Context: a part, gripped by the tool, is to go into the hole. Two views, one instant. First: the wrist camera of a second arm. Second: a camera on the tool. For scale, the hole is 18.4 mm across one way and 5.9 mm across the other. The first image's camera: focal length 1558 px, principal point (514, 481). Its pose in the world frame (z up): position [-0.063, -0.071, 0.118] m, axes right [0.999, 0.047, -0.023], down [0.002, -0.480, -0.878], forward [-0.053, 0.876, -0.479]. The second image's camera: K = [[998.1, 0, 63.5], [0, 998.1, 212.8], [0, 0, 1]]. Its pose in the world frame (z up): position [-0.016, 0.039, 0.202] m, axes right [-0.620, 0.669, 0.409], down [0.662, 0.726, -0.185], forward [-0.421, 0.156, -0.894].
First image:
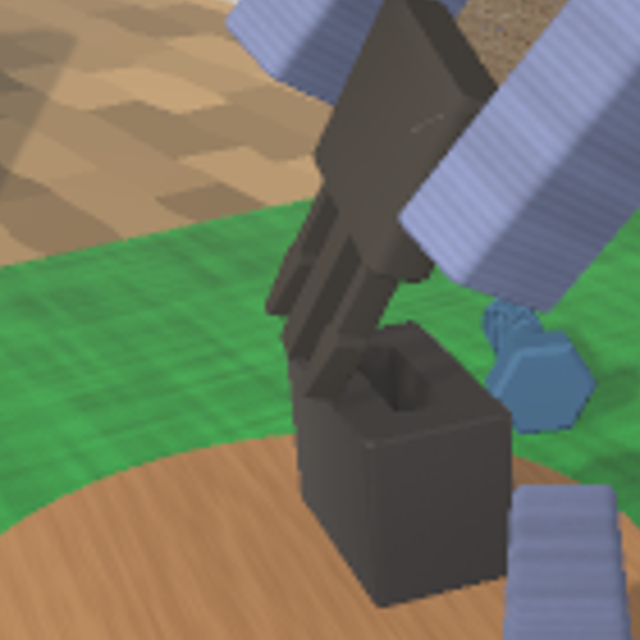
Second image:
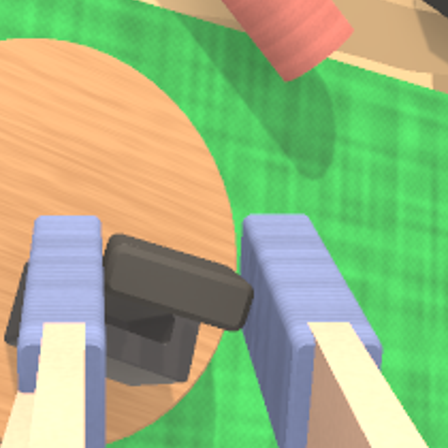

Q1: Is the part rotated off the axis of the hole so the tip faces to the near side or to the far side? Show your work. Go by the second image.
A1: Tip at (158, 258)
30 mm back along its center line: (173, 280)
If it were straight, that would be at (257, 229)
The difference has a component of 79.6 px to the near side
At about 5.63 px/mm, that's 79.6 / 5.63 = 14.1 mm
Its rear end leans asin(14.1 / 30) = 28° that way, so its tip points to the far side
=> far side
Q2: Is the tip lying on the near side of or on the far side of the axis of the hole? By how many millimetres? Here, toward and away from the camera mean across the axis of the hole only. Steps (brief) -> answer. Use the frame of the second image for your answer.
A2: The second image: tip at (158, 258), hole at (129, 314)
The first image: tip at (299, 352), hole at (393, 376)
Let g be the gap along the axis, d the offset away from the second image's camera, and s the offset downward in the second image
s ≈ -8.3 mm
In the second image it looks 7.1 mm out along the axis: 0.48 g + 0.88 d + 0.04 s = 7.1
In the first image it looks 3.2 mm out along the axis: 0.91 g + 0.27 d + 0.32 s = 3.2
Solving: g = 4.7 mm, d = 5.9 mm
=> 5.9 mm to the far side
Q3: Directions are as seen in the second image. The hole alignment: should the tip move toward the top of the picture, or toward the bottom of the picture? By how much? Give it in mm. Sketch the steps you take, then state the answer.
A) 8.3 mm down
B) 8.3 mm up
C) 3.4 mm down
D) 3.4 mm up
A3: Tip at (158, 258), hole at (129, 314)
Gap along the axis ≈ 4.7 mm
Pushed straight in, it lands at (146, 262)
Its miss has a component of 46.5 px toward the top of the picture
Scale that way ≈ 5.59 px/mm
Offset = 46.5 / 5.59 = 8.3 mm
=> A
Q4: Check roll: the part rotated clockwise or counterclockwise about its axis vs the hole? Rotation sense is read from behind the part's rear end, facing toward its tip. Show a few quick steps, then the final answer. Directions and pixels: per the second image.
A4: Across its tip, its midline runs from (155, 270) to (162, 246)
Matched to the hole, that would run from (154, 270) to (163, 247)
So it's rolled about 2° counterclockwise
=> counterclockwise
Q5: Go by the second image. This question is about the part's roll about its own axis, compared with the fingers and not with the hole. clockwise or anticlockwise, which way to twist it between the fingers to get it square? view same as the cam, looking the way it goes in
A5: anticlockwise
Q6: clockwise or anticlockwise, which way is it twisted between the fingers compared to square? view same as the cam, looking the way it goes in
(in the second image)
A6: clockwise
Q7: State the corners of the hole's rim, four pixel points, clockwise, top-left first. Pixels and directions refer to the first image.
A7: (341, 351), (389, 342), (448, 403), (396, 414)
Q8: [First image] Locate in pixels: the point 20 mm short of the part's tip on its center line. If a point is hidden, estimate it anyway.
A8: (373, 205)
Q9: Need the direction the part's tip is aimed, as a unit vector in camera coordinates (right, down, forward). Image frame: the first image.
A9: [-0.45, 0.70, 0.55]
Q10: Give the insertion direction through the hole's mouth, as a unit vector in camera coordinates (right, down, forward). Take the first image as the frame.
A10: [0.02, 0.88, 0.48]
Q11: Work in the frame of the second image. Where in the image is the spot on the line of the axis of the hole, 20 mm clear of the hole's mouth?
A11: (187, 302)
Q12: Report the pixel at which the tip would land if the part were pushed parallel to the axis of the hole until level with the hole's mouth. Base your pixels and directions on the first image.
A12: (303, 391)
